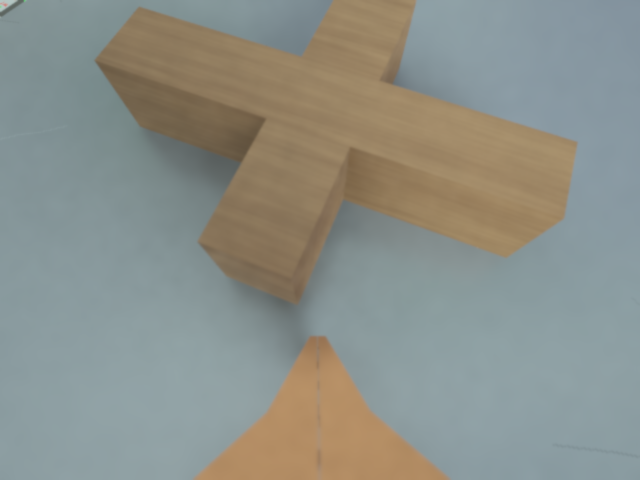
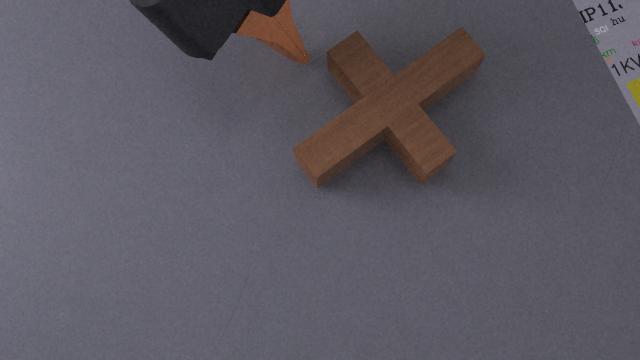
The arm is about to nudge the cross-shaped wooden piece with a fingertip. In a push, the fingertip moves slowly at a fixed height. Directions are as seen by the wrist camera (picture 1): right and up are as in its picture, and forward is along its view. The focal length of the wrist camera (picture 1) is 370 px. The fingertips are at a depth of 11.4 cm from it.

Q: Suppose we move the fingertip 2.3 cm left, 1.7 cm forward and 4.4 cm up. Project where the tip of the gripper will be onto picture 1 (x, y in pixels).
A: [252, 220]

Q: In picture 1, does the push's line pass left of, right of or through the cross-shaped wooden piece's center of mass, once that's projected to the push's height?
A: Left of it

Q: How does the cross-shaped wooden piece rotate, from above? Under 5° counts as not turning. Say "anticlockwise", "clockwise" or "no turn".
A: clockwise

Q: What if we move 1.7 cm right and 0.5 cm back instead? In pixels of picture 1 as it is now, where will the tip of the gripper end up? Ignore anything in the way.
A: [376, 365]
